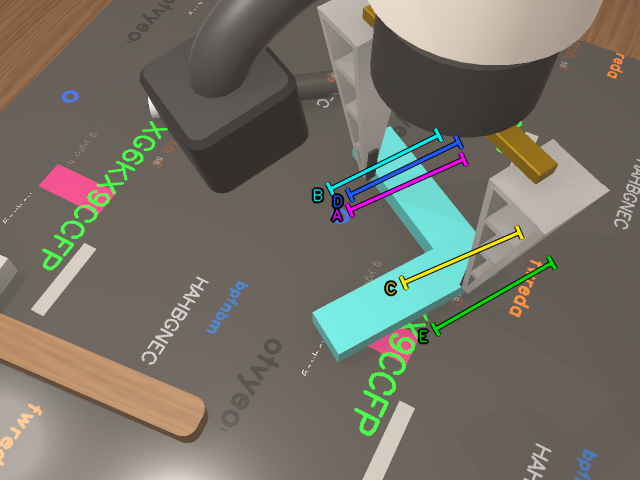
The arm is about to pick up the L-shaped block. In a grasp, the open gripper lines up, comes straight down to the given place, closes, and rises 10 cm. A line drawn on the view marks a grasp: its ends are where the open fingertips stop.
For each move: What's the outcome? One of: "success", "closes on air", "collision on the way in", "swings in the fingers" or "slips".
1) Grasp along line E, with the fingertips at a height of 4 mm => closes on air
